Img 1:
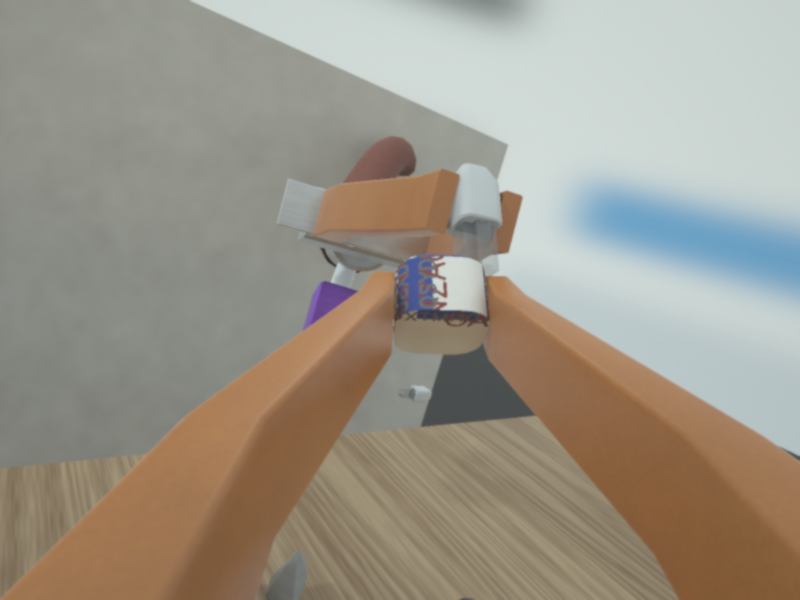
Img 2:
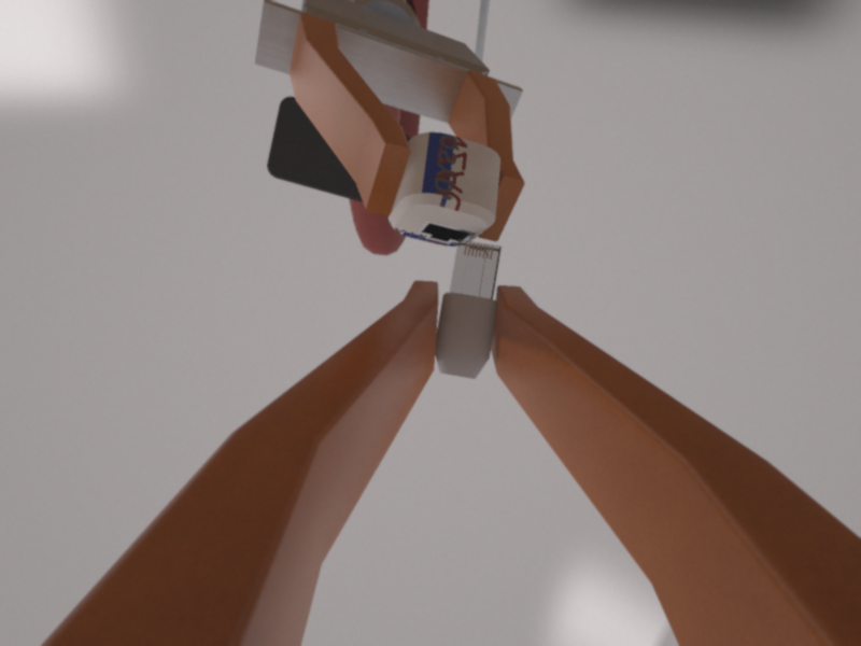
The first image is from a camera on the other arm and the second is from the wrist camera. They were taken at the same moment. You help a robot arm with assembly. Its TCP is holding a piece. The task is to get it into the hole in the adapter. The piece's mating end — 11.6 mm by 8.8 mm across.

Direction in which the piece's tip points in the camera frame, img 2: [0.17, -0.98, 0.10]
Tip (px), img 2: (479, 245)
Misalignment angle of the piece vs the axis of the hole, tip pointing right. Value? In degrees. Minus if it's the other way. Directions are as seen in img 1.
-1
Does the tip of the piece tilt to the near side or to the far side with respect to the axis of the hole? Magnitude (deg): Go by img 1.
Far side, 8°
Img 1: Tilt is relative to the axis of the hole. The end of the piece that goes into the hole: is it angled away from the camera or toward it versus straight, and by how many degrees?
Away from the camera, 8°
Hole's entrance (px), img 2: (445, 232)
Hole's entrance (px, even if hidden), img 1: (448, 273)
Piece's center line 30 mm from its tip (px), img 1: (471, 188)
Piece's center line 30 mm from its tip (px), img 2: (460, 353)
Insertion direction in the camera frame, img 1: [0.00, 0.86, -0.51]
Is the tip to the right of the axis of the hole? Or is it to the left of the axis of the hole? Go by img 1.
Right
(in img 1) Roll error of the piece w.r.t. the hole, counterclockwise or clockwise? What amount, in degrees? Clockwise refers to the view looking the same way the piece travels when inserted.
Counterclockwise, 19°
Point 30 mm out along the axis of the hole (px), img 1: (444, 196)
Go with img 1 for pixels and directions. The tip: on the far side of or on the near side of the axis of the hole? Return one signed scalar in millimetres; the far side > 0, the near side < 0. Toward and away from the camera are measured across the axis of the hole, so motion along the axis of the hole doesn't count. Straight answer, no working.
+4
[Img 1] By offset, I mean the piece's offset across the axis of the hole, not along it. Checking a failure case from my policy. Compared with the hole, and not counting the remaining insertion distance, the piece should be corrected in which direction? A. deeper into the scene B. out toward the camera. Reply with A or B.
B
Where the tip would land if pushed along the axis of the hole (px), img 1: (477, 278)
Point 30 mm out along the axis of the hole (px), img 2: (433, 339)
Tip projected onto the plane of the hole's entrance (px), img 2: (479, 237)
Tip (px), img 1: (476, 272)
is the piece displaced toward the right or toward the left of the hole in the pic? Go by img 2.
toward the right
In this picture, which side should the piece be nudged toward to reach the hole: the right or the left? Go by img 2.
It should be nudged toward the left.
